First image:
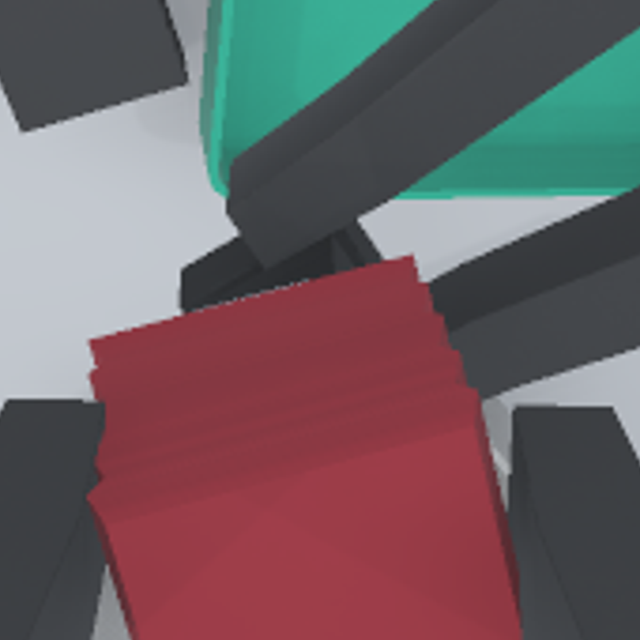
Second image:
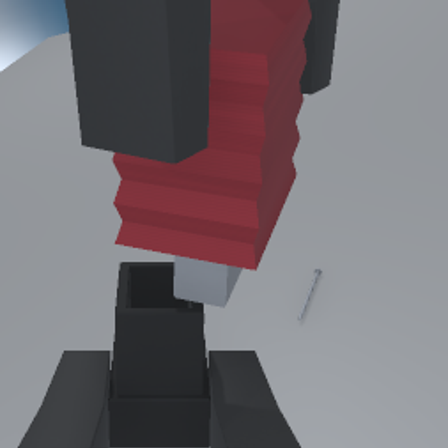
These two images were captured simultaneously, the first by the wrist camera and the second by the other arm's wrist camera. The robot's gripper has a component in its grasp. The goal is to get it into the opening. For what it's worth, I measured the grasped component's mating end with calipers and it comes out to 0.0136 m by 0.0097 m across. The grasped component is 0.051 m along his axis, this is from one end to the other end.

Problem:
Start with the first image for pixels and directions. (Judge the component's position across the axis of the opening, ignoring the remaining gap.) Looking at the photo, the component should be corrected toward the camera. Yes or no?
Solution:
No
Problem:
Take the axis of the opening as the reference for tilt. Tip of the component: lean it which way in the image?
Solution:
Right
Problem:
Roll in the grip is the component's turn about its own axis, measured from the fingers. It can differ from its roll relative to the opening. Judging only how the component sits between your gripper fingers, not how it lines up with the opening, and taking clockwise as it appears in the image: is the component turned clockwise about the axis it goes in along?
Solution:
No
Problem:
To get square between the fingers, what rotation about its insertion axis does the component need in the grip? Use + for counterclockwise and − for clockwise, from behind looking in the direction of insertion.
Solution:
-14°
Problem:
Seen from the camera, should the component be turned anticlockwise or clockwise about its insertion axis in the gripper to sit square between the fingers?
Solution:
Clockwise
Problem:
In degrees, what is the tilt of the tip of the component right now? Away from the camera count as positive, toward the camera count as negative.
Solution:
+3°
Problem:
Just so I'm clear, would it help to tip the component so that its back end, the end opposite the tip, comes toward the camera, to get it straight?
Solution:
No
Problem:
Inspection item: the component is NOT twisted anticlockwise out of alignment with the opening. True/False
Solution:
True
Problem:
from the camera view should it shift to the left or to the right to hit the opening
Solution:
to the right
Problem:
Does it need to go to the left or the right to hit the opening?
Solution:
right
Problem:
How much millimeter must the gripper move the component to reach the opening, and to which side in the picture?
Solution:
3.9 mm to the right
